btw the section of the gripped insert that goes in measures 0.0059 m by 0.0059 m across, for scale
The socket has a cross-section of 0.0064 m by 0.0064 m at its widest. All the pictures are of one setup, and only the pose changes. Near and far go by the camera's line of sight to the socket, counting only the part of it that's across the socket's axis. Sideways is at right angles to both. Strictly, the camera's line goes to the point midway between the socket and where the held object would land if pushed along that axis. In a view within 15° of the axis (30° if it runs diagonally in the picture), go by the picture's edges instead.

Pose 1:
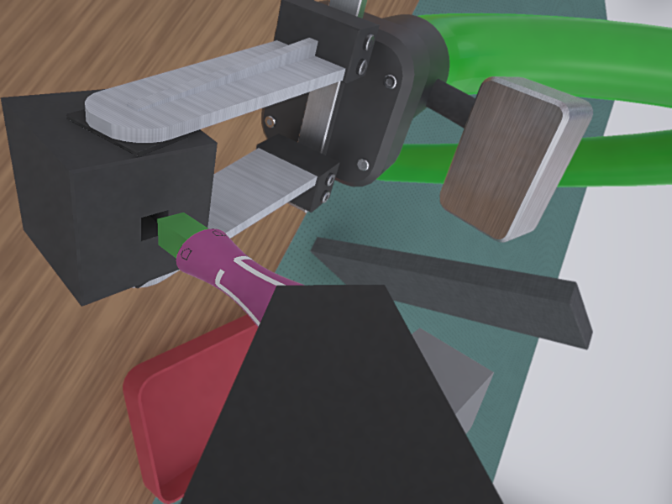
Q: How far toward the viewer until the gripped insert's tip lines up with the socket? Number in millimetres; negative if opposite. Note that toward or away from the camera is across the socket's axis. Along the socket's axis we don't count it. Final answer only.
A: -3.4
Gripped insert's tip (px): (170, 228)

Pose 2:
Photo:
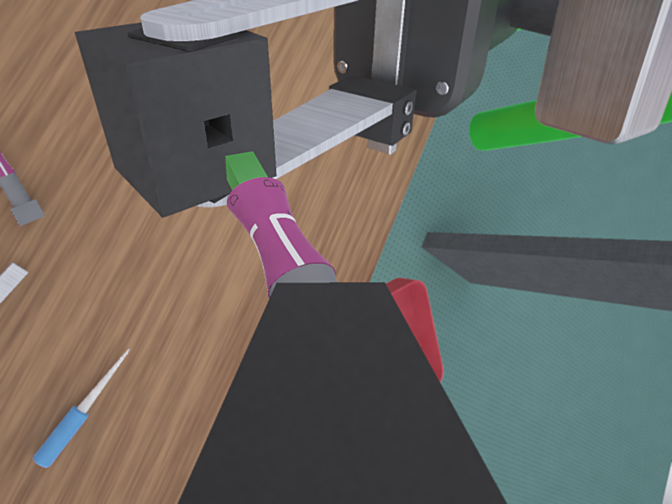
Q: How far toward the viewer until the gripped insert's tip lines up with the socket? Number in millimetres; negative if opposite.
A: 1.7
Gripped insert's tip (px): (239, 165)

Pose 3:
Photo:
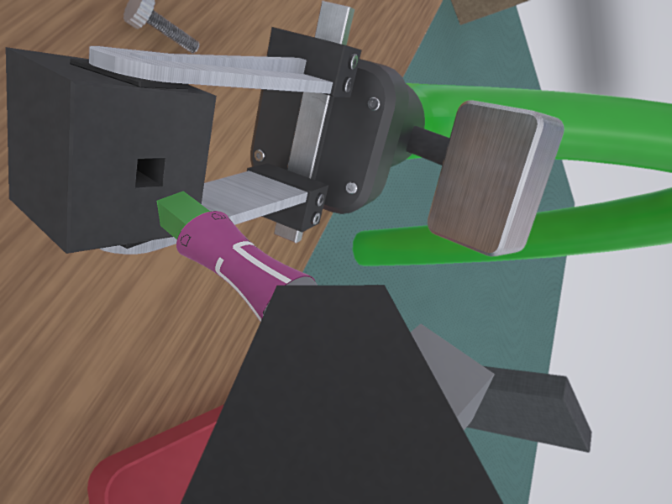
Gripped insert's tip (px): (171, 207)

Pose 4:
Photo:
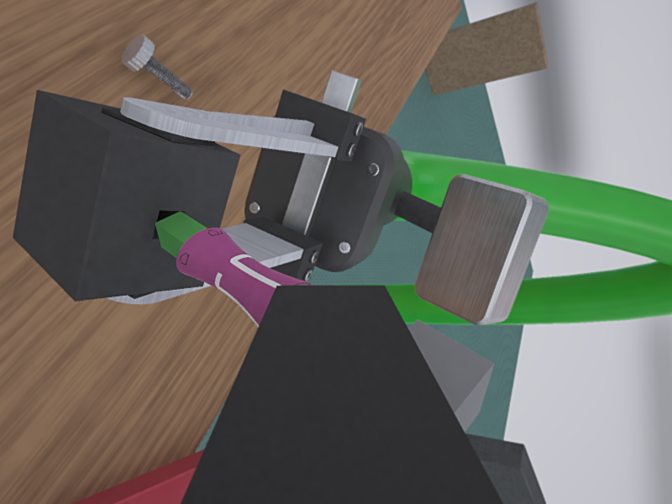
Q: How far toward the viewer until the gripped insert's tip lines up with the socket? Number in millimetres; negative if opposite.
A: -1.5
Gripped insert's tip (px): (170, 228)

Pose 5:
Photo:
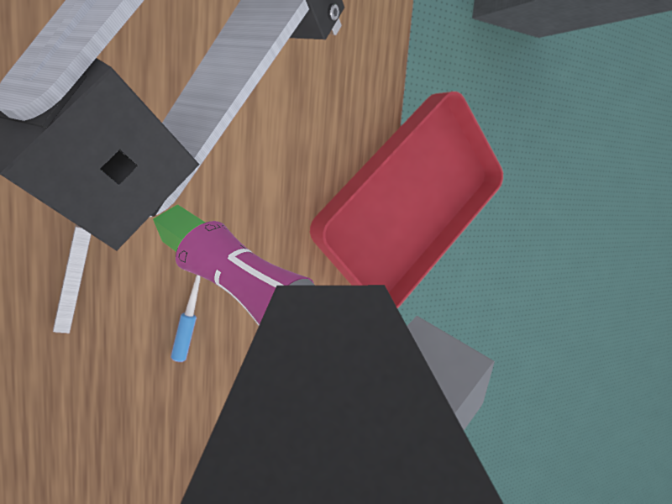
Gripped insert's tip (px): (169, 222)

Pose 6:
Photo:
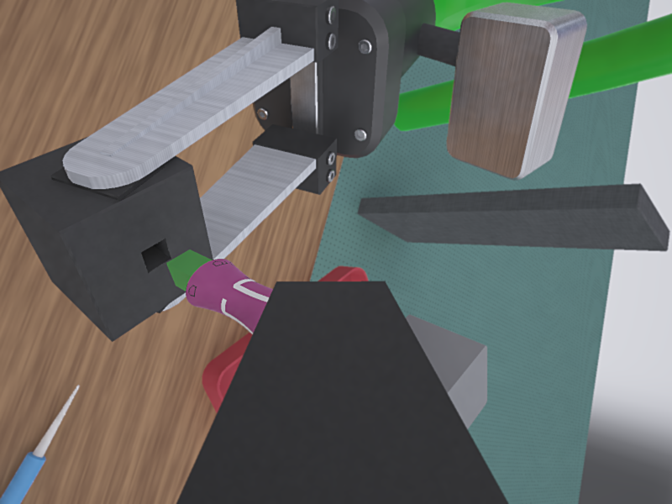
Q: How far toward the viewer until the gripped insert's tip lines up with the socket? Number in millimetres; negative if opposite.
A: -2.3
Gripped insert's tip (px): (182, 267)

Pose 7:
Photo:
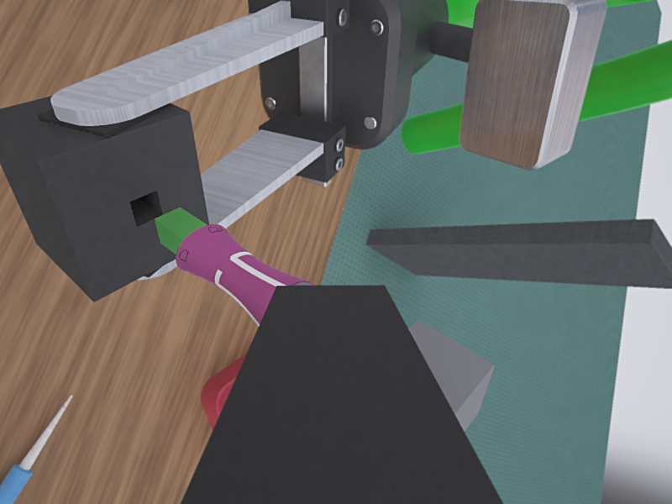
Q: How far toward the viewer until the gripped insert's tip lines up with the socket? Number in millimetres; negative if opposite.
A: 0.0
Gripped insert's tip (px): (169, 224)
